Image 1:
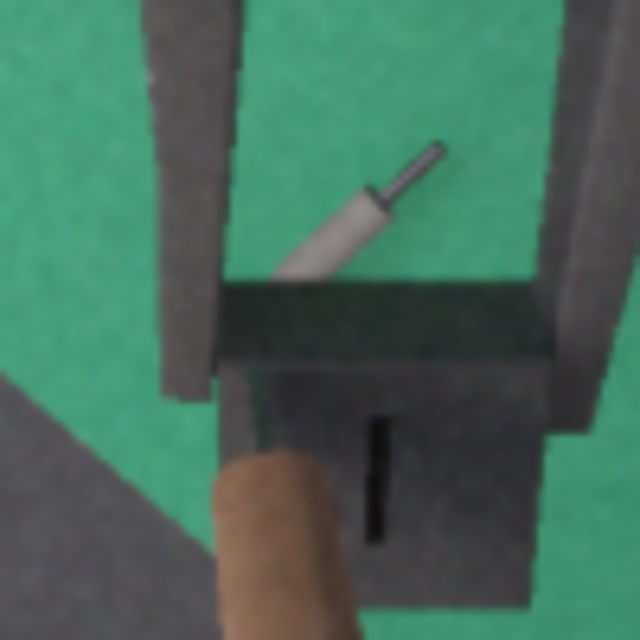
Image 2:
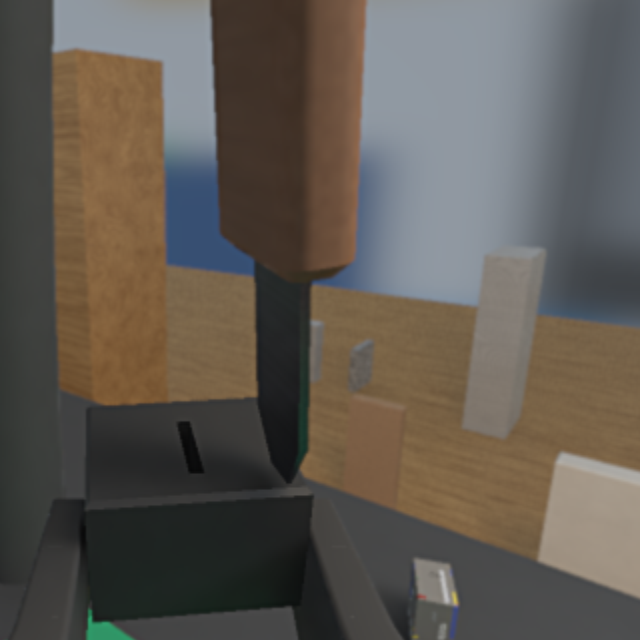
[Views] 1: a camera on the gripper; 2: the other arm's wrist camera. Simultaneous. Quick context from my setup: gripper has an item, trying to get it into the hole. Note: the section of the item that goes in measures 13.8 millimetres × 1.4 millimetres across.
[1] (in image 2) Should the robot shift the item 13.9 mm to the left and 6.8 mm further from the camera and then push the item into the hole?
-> Not yet. Swing the item's rear end 4° to the right, pivoting on its tip. Turn it 8° clockwise, as seen from its rear end. Then make that move, and push it straight in.
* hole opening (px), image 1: (377, 484)
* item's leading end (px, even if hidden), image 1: (258, 397)
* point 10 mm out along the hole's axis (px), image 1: (382, 533)
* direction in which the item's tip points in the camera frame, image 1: [-0.06, -0.54, 0.84]
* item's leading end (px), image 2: (281, 472)
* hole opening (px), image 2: (189, 445)
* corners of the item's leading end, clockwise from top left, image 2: (271, 462), (275, 461), (291, 483), (287, 484)
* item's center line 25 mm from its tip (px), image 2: (280, 311)
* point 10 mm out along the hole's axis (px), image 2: (190, 389)
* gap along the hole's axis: 1.0 mm
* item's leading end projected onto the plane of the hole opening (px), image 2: (280, 478)
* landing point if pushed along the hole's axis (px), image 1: (258, 393)
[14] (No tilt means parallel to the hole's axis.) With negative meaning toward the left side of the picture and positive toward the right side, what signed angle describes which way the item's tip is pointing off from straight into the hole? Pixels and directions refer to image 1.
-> -4°
